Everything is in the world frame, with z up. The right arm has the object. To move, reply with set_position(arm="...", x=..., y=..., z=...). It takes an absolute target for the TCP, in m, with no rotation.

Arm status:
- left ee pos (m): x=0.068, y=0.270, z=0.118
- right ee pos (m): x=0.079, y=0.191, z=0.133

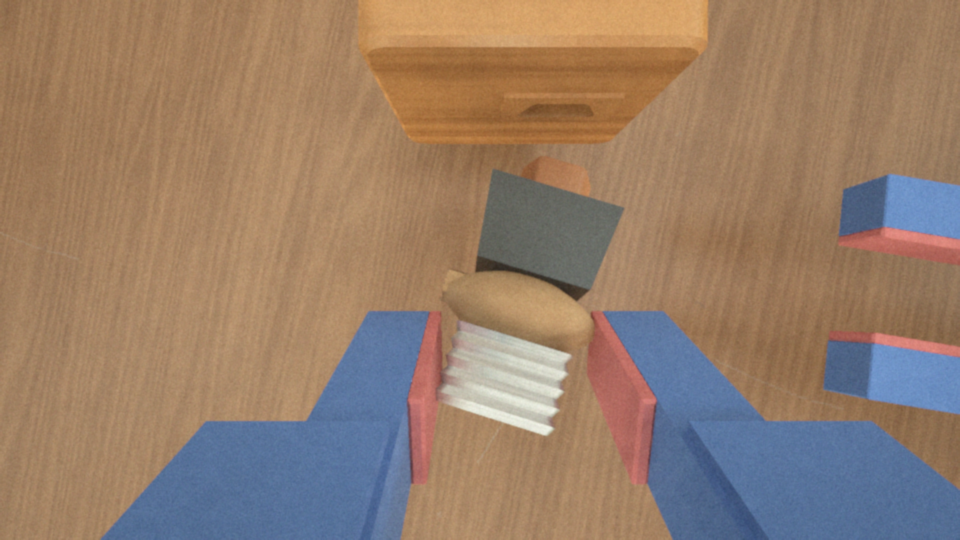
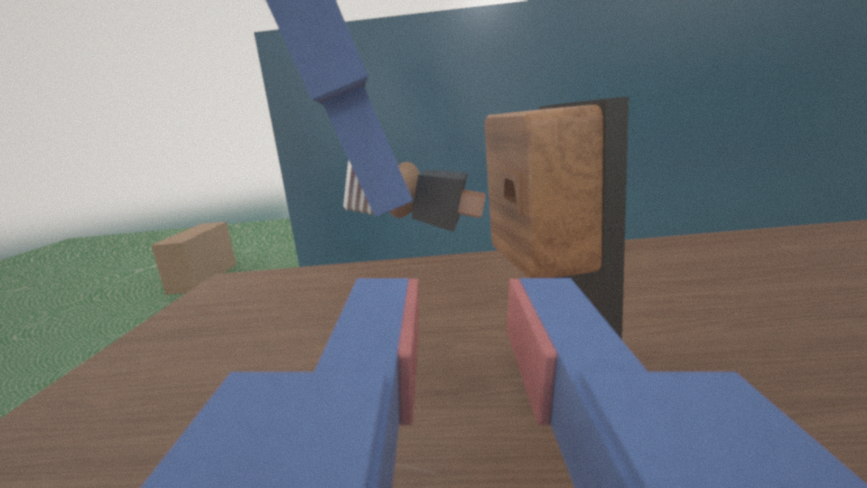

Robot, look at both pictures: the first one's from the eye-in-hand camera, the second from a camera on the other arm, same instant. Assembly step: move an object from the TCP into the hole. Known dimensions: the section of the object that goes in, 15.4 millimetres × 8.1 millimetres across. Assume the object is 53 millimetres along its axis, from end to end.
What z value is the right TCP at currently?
0.133
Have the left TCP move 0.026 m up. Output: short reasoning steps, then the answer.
Now at x=0.068, y=0.270, z=0.118
Move by x=0.000, y=0.000, z=0.026
x: 0.068 + 0.000 = 0.068
y: 0.270 + 0.000 = 0.270
z: 0.118 + 0.026 = 0.144
Answer: set_position(arm="left", x=0.068, y=0.270, z=0.144)
